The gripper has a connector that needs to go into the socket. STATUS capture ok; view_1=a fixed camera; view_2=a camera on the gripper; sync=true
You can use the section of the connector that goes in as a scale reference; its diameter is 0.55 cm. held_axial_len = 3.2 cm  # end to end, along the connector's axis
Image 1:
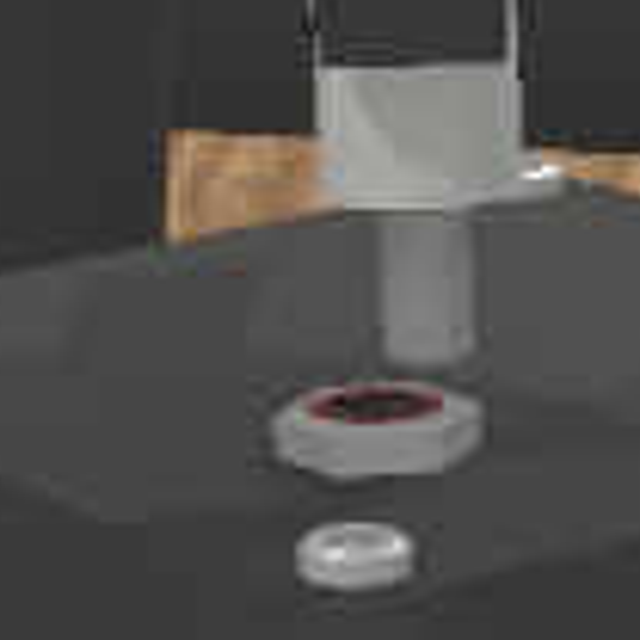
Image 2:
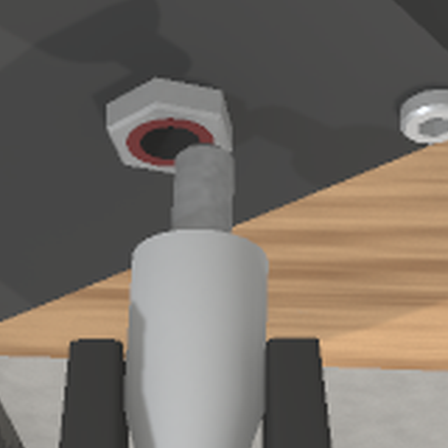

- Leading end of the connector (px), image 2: (205, 154)
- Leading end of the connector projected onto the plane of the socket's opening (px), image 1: (433, 419)
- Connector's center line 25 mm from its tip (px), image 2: (193, 407)
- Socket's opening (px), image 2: (170, 143)

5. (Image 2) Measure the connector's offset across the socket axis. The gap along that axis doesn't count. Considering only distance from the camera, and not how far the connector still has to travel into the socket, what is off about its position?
It is too close to the camera

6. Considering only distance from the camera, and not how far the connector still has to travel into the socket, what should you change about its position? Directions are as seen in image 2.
Move it farther from the camera
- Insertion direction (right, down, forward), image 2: [-0.01, -0.96, 0.26]
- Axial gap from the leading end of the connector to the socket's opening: 3.5 mm
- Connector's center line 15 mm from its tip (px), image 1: (418, 129)
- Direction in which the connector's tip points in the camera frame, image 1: [0.08, 0.99, 0.14]

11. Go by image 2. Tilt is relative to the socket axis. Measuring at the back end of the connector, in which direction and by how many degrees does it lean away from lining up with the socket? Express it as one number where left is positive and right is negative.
+2.9°

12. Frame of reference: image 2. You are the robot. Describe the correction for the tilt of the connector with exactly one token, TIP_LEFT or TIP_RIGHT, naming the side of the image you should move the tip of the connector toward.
TIP_LEFT
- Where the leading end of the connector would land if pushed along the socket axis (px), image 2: (204, 120)
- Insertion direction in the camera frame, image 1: [0.09, 0.98, 0.18]
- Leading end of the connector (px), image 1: (430, 364)
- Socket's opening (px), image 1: (376, 405)
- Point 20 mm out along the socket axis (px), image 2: (171, 334)
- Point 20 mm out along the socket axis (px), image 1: (359, 100)

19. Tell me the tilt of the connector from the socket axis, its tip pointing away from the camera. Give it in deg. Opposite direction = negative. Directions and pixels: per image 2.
-0.1

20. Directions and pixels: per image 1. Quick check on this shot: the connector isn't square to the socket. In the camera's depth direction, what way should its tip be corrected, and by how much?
Away from the camera, 2.9°

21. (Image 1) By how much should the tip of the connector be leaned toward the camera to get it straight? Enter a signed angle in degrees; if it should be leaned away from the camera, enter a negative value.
-2.9°
